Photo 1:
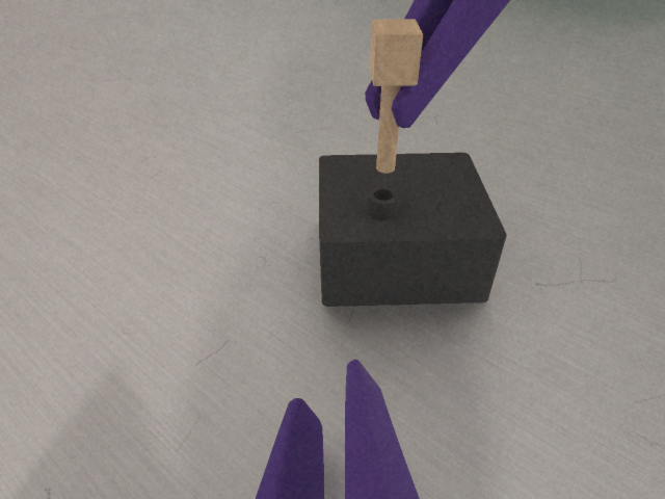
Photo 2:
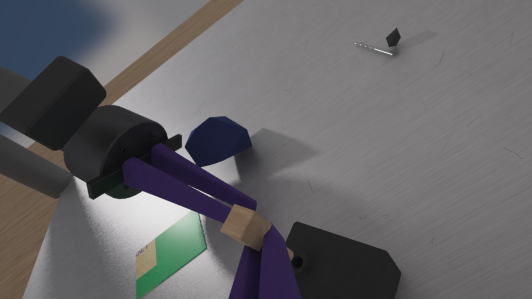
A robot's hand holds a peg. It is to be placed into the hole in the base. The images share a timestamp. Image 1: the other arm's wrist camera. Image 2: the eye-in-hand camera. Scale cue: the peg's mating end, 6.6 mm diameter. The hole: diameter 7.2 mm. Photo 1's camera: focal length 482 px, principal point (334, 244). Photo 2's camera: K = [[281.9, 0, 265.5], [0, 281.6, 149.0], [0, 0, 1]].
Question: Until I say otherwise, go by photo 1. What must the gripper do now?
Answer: It's lined up and straight, so guide it straight in.
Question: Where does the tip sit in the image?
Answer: (385, 168)
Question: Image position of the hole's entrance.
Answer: (383, 194)
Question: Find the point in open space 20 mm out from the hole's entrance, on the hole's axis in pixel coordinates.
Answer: (386, 147)
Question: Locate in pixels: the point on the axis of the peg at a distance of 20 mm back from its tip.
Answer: (389, 116)
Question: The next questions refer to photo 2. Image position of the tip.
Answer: (288, 255)
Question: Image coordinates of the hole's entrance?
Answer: (297, 262)
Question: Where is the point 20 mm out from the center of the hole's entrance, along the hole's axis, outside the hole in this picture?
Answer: (280, 250)
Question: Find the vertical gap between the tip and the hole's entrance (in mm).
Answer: 12 mm
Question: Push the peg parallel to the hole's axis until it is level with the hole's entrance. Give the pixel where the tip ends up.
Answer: (297, 262)
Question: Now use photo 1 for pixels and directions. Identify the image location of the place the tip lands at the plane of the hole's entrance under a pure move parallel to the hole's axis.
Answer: (383, 194)
